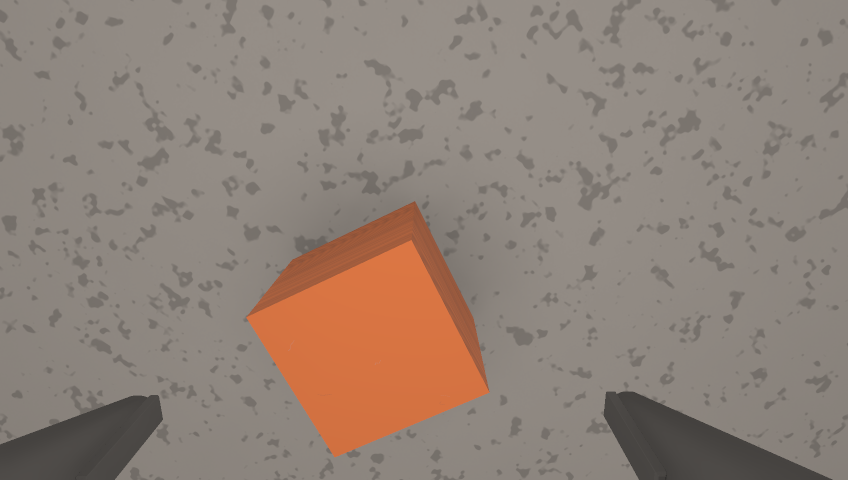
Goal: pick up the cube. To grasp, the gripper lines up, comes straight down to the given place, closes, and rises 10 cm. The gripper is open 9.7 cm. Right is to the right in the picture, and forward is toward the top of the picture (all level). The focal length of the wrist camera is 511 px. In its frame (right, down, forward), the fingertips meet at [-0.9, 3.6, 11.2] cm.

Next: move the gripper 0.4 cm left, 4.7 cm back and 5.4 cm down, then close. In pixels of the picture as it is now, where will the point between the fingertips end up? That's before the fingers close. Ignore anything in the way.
[386, 431]

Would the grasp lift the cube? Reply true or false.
false

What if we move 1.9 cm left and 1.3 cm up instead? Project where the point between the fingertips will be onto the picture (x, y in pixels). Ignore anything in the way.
[281, 443]

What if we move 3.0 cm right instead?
[520, 405]

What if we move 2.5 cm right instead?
[495, 404]

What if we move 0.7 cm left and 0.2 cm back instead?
[353, 412]

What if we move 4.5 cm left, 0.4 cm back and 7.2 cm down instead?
[272, 297]

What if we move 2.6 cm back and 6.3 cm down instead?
[397, 364]
